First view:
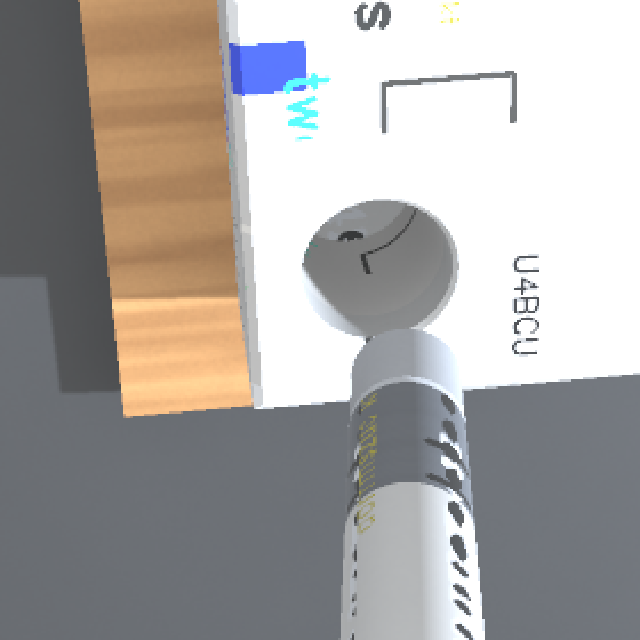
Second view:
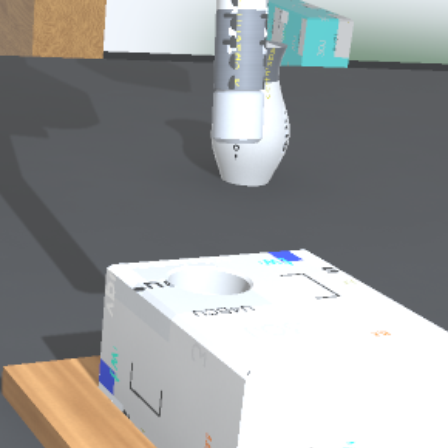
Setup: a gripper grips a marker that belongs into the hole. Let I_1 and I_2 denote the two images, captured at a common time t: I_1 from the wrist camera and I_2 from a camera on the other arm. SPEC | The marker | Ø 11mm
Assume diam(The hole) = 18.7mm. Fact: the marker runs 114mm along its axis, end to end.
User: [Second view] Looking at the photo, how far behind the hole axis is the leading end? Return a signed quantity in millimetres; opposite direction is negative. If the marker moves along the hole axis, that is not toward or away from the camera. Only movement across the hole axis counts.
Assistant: 4
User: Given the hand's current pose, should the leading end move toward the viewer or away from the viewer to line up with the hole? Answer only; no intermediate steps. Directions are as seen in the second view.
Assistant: toward
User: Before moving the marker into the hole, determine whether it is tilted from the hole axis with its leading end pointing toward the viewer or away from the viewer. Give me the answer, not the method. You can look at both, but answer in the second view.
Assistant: toward
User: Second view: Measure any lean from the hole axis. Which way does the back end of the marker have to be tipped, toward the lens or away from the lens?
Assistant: Toward the lens
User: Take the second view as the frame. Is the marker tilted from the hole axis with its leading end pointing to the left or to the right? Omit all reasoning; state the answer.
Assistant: right
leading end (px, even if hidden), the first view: (405, 371)
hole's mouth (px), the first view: (378, 272)
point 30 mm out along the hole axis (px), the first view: (421, 400)
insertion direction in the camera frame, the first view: [-0.09, -0.39, 0.92]
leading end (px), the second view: (236, 142)
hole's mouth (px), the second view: (209, 279)
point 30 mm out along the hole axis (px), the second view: (223, 149)
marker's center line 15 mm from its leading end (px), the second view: (239, 71)
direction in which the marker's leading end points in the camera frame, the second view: [-0.01, 0.96, 0.27]
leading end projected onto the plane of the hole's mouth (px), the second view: (222, 276)
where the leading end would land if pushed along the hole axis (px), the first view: (362, 242)
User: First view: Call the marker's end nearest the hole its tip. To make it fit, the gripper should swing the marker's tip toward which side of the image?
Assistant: Left
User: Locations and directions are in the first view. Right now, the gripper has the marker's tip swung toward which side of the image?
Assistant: Right
